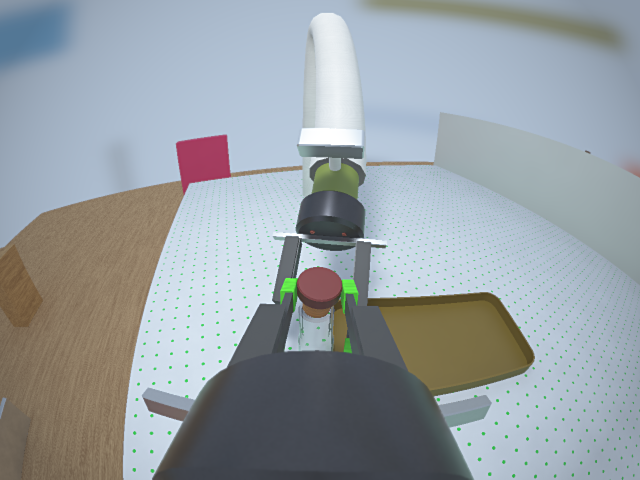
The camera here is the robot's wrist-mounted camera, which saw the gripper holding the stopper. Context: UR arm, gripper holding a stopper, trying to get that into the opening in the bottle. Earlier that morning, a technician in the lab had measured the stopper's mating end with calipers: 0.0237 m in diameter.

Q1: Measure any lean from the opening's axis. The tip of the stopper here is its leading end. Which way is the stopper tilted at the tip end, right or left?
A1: Left
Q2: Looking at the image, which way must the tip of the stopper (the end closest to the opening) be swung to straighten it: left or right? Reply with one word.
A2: right
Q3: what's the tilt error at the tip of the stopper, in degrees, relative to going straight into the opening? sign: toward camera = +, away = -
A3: -10°
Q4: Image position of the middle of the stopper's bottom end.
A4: x=316, y=306
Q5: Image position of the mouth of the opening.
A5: x=316, y=309
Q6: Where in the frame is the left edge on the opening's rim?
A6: x=301, y=309
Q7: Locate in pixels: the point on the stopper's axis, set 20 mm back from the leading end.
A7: x=318, y=291
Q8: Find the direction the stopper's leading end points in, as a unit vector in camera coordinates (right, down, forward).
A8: [-0.09, 0.76, 0.64]
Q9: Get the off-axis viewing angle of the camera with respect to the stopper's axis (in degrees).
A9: 35
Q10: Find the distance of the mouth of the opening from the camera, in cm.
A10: 21.4 cm
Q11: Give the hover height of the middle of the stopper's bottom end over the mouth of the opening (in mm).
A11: 3.6
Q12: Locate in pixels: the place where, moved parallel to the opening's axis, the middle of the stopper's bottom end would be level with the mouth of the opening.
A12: x=316, y=309
